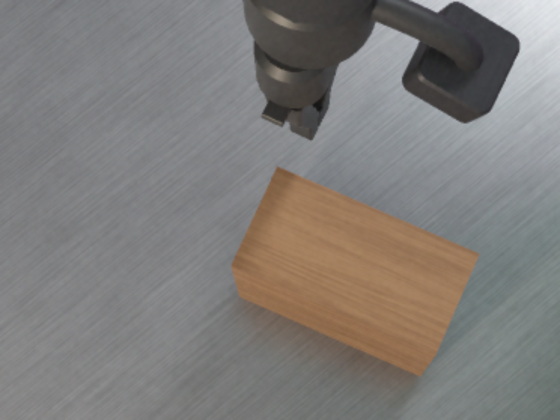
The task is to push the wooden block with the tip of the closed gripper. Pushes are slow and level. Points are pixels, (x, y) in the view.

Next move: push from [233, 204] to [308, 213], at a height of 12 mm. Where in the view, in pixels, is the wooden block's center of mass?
[352, 276]

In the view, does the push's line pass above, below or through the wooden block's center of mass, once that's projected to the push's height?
Above it

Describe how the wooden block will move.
It slides, and turns clockwise by about 5° (seen from above).
